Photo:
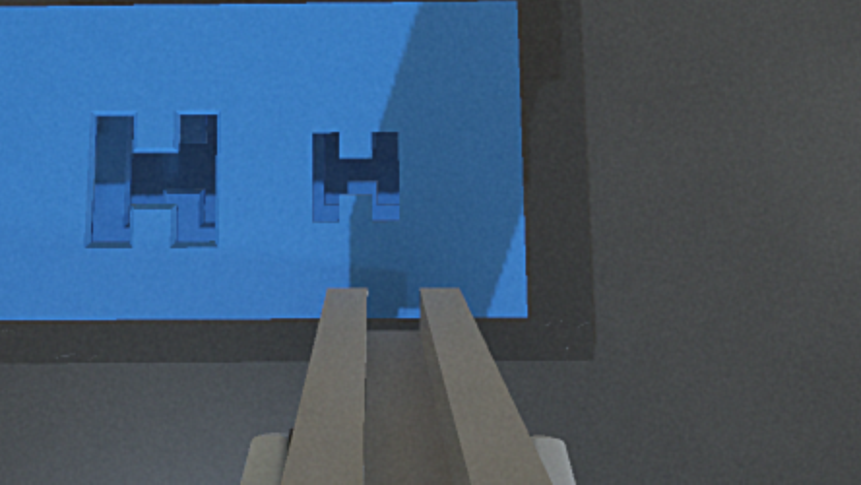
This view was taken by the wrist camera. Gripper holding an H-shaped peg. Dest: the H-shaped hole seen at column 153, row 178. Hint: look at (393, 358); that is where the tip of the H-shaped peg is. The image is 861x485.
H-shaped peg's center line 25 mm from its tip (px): (396, 400)
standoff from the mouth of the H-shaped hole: 11 mm
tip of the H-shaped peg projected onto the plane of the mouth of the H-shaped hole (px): (393, 341)
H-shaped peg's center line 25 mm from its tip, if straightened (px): (390, 404)
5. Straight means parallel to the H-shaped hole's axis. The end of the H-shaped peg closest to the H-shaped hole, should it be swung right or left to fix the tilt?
It should be swung right.
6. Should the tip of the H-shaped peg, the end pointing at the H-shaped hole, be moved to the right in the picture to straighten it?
Yes
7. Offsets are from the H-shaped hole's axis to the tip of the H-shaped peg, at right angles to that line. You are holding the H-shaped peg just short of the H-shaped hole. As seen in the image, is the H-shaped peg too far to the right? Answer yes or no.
Yes
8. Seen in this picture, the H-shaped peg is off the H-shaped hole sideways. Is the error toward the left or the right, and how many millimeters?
Toward the right, 50 mm
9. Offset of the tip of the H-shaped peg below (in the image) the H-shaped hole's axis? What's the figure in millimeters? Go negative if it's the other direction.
+32
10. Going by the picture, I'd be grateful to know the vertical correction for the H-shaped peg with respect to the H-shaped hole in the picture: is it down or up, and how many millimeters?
Up, 32 mm
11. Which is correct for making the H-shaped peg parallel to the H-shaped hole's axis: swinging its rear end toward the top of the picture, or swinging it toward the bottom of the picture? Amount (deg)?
1 degree down
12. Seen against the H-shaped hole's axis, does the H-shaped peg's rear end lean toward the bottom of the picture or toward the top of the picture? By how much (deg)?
1 degree up
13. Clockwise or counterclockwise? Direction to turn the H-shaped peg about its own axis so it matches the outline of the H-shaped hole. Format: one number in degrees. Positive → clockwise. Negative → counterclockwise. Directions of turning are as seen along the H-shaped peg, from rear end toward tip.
-1
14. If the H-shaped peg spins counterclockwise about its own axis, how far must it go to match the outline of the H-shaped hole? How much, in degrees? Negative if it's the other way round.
+1
